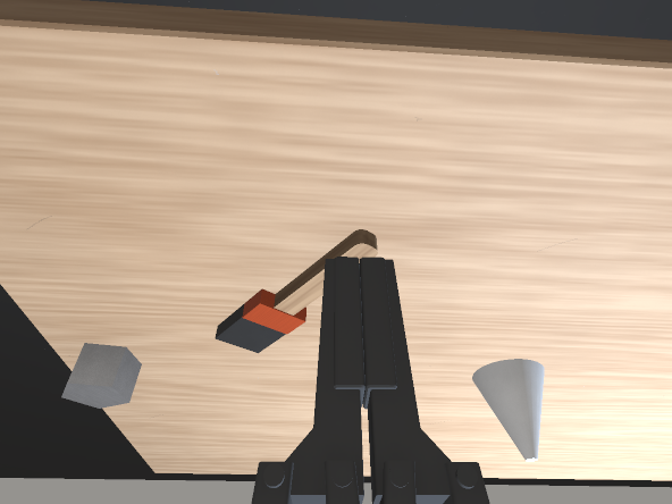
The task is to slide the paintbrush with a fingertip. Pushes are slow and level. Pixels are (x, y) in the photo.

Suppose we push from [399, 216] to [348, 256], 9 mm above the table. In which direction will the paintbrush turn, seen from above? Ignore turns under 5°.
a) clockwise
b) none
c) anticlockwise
b
